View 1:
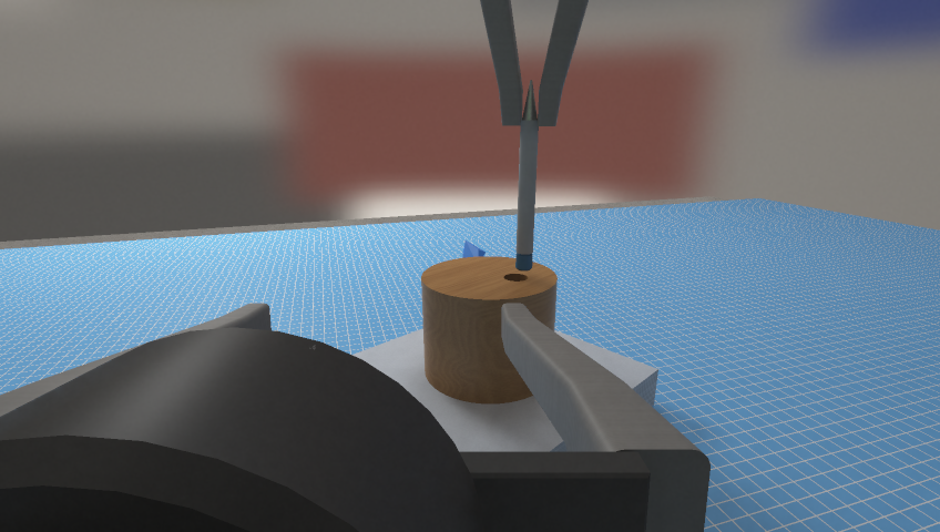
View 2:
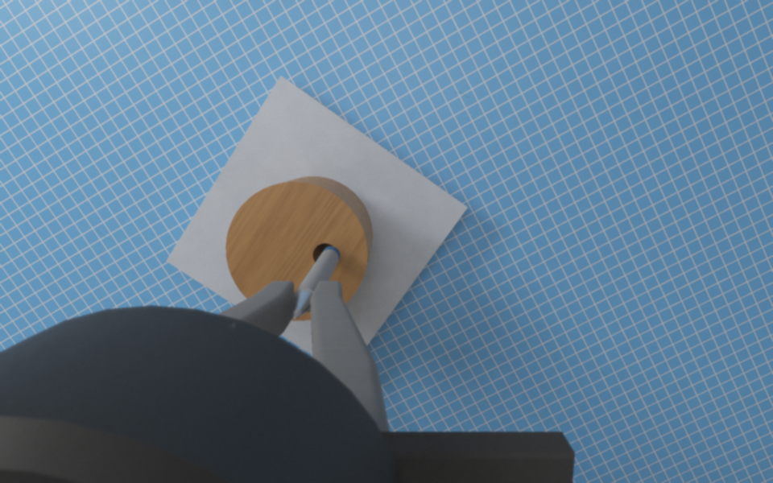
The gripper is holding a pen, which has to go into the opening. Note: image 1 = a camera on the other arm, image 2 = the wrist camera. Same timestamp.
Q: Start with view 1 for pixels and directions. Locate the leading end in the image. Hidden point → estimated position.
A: [523, 269]

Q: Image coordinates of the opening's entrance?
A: [515, 277]

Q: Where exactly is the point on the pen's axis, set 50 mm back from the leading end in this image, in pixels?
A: [527, 168]

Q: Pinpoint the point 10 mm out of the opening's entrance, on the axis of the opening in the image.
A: [516, 258]

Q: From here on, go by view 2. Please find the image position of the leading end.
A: [331, 254]

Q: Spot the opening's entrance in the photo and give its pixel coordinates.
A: [325, 255]

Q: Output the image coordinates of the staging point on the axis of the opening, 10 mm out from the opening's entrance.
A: [322, 260]

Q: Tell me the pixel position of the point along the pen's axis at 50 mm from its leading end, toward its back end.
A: [315, 282]

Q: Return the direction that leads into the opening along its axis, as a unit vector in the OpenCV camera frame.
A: [0.01, -0.19, 0.98]

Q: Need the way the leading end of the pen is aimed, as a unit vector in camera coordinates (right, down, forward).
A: [0.00, -0.19, 0.98]

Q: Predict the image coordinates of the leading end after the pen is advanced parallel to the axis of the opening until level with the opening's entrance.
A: [332, 252]

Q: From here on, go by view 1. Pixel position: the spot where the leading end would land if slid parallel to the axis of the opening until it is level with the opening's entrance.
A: [523, 276]

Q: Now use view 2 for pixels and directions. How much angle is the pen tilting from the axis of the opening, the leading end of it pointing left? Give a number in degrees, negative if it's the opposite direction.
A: 0.5

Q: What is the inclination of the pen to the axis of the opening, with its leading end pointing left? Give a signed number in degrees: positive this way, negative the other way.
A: 0.5

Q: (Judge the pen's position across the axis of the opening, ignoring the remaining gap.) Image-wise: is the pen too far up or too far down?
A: Too far up
